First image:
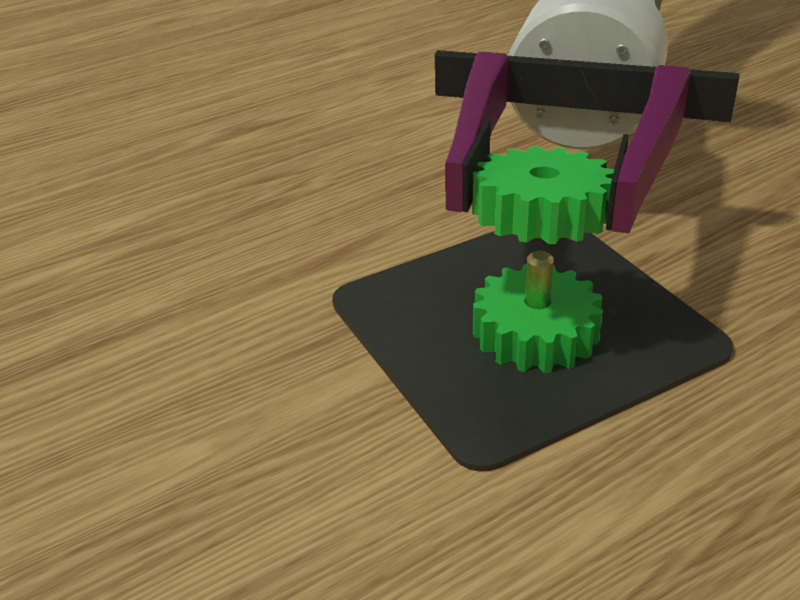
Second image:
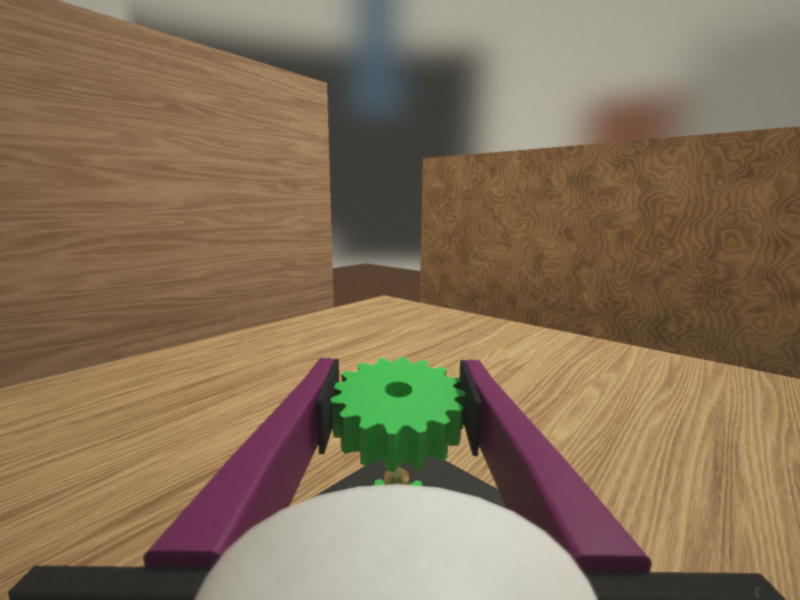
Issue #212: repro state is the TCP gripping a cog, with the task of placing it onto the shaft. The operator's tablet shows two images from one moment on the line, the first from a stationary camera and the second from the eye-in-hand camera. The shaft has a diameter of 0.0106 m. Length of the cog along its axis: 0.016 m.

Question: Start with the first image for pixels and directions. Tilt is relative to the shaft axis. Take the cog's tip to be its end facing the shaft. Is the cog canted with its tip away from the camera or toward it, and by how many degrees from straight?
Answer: Tip toward the camera, 6.9°
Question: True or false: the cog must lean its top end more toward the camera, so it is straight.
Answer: True
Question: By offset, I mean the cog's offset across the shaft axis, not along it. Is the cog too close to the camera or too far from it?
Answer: Too close
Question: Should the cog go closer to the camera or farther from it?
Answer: Farther
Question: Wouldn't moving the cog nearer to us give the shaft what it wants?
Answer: No
